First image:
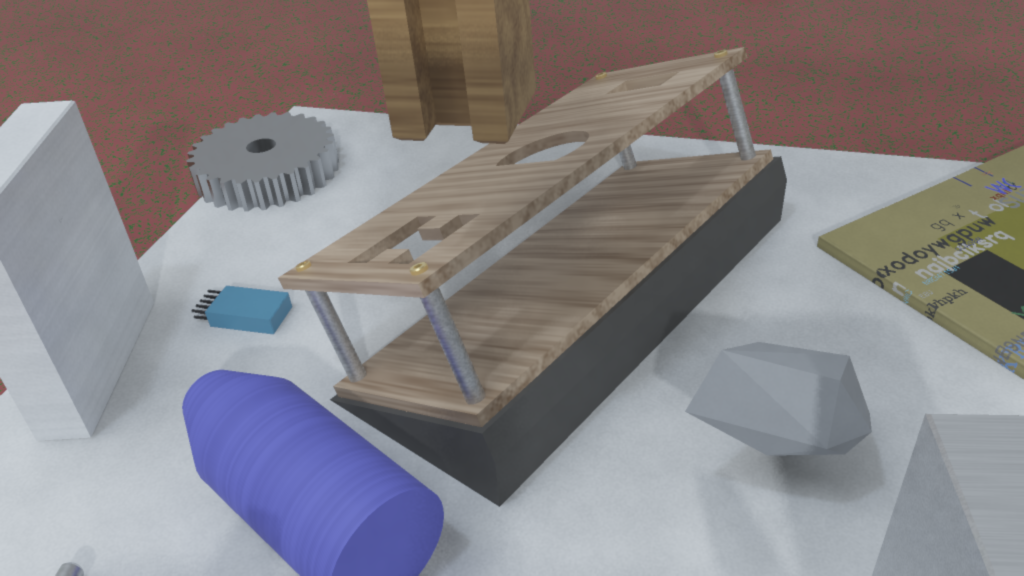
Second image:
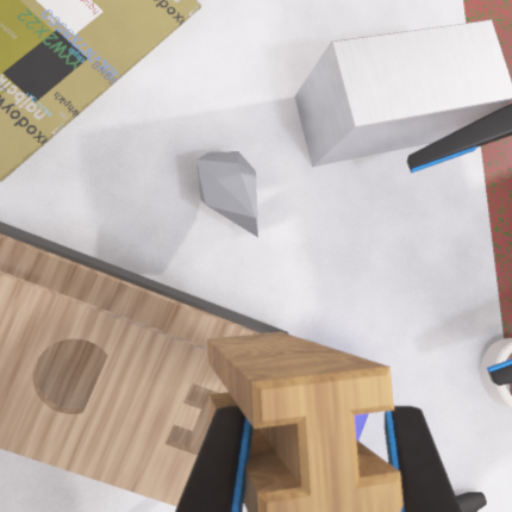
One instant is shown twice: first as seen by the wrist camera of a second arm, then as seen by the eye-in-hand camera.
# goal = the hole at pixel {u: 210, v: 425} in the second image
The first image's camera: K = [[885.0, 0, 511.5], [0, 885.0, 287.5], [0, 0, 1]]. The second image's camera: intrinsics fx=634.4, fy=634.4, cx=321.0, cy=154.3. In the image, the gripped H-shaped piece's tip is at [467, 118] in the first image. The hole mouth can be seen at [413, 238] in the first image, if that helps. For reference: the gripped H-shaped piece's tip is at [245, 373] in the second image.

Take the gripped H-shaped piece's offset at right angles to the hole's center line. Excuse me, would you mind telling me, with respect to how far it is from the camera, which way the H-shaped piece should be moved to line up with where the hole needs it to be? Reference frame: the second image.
Farther from the camera
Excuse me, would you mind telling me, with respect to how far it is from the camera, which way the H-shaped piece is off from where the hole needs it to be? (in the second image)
Too near the camera
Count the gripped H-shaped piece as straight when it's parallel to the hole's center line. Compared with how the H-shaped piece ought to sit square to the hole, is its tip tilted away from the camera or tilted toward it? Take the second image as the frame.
Away from the camera
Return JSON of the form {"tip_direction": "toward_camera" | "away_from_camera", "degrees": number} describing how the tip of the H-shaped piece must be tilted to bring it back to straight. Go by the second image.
{"tip_direction": "toward_camera", "degrees": 19}
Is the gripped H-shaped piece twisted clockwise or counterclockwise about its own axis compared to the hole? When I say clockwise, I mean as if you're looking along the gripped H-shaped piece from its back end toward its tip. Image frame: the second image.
Counterclockwise
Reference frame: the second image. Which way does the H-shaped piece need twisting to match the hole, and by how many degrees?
Clockwise, 25°
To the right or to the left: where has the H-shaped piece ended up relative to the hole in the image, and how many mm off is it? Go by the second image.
To the right, 11.2 mm
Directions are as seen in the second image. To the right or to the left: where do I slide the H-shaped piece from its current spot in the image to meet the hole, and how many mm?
To the left, 11.2 mm
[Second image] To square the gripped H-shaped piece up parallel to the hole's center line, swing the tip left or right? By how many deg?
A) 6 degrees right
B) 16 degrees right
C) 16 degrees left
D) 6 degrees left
A
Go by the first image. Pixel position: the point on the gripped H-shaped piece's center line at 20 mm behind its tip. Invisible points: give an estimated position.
[455, 26]
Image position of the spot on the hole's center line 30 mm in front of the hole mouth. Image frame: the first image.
[365, 128]
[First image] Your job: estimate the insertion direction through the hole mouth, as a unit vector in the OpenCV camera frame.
[0.34, 0.86, 0.37]
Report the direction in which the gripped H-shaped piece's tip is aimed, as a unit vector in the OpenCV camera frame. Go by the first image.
[0.09, 0.80, 0.59]
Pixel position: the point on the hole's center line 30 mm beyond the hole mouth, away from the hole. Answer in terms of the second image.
[205, 472]
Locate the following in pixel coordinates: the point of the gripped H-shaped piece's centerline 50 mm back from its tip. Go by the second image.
[271, 396]
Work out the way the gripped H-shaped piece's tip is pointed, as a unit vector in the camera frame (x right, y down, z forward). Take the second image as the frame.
[-0.24, 0.21, 0.95]
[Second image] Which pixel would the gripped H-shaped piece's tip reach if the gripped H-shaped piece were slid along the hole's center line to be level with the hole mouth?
[245, 339]
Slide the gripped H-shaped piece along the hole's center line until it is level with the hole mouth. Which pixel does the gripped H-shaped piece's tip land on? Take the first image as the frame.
[513, 235]
